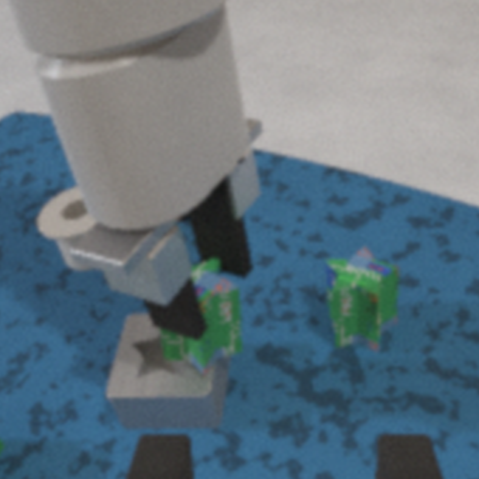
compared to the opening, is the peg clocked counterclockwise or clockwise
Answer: clockwise
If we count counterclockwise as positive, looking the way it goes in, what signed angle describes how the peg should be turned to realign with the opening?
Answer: 23.9°
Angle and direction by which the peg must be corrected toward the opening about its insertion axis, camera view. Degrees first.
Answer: 23.9° counterclockwise
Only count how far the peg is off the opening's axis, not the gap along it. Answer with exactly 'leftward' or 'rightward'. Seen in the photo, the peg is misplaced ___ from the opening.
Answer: rightward
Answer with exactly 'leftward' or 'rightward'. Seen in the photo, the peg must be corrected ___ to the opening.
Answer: leftward
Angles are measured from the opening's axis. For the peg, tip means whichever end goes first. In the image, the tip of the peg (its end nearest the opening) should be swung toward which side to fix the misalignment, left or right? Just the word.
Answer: right
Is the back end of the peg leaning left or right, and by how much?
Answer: Right, 7.5°
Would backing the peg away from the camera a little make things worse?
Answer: No
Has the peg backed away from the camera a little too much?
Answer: No
